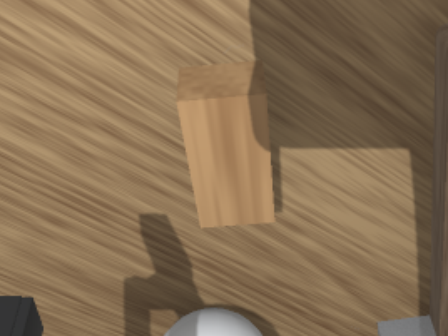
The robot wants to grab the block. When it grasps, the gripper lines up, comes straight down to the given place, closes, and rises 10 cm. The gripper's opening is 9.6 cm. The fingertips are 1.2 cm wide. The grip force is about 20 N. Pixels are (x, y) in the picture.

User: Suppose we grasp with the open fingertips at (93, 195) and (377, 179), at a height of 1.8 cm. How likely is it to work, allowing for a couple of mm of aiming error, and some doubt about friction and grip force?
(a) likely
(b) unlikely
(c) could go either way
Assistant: c
